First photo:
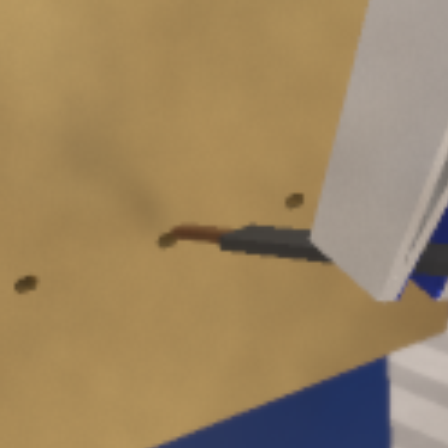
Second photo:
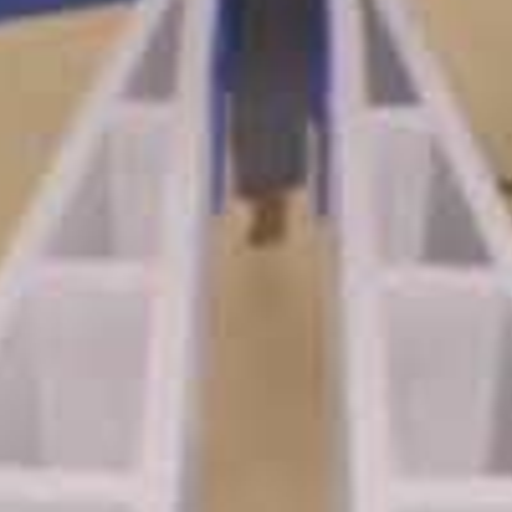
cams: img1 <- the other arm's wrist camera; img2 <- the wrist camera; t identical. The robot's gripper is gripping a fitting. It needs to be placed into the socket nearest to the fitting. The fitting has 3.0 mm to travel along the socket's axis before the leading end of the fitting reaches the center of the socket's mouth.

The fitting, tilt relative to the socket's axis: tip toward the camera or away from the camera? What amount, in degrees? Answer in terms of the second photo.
away, 8 degrees
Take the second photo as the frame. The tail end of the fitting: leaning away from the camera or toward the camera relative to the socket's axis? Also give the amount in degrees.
toward, 8 degrees
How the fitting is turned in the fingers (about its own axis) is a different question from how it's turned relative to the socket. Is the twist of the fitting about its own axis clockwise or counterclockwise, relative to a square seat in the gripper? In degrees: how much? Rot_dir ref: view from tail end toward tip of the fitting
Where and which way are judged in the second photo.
Hard to tell from this view: somewhere between 9 degrees clockwise and 28 degrees counterclockwise. I'd look again from closer, or from another side.
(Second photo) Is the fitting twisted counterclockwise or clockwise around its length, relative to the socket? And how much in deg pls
Unclear from this view: probably between 7 degrees clockwise and 29 degrees counterclockwise. A closer look or another angle would help.
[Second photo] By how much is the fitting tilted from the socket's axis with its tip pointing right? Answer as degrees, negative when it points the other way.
1
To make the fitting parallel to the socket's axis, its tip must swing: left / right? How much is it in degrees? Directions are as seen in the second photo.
left, 1 degree
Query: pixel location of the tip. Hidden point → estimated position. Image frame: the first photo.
(179, 231)
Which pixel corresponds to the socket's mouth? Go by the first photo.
(168, 240)
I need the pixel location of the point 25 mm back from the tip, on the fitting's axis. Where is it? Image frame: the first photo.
(292, 243)
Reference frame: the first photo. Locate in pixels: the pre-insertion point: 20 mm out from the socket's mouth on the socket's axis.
(252, 268)
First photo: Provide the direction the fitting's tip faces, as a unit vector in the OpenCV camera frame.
[-0.66, 0.00, 0.76]
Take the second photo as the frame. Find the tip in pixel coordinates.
(268, 238)
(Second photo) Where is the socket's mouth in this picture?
(263, 236)
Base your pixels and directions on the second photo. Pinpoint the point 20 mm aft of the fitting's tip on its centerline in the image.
(270, 150)
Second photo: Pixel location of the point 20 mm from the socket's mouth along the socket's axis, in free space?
(268, 125)
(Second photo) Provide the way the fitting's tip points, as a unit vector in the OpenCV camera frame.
[-0.01, 0.53, 0.85]
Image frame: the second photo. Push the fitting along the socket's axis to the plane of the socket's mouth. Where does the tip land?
(268, 253)
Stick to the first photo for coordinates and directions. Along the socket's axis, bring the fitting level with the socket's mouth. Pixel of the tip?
(167, 227)
